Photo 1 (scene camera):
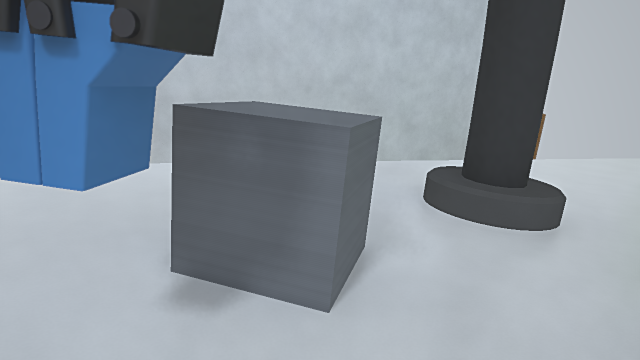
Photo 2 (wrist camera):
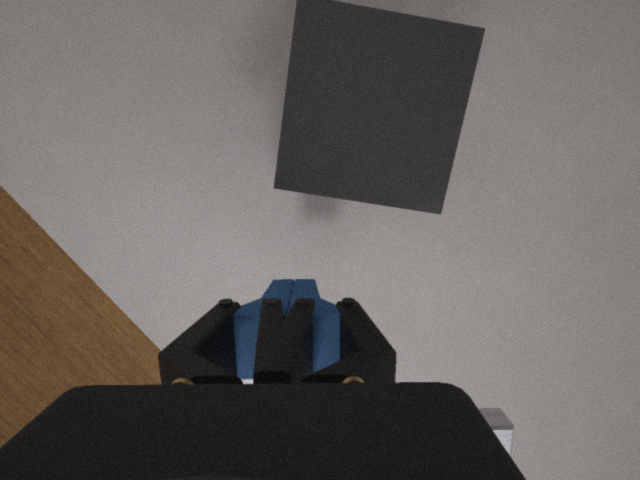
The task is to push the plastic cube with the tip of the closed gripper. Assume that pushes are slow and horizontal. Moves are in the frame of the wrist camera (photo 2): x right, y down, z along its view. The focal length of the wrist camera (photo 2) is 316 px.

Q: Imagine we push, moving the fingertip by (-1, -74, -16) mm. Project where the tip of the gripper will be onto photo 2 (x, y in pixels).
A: (288, 120)

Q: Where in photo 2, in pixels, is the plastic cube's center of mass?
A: (361, 125)

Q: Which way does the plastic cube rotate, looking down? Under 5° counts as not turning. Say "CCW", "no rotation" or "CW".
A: CW
